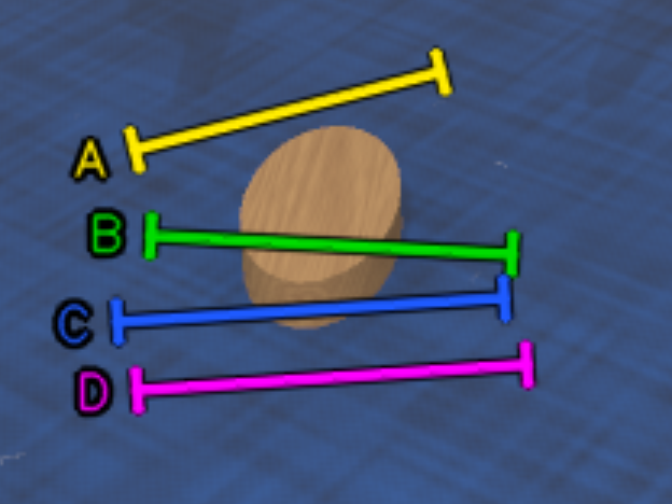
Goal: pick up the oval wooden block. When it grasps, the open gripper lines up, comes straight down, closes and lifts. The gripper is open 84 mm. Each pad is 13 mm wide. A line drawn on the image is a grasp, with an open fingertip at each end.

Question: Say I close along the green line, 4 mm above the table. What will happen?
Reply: It's held firmly, and lifts cleanly.
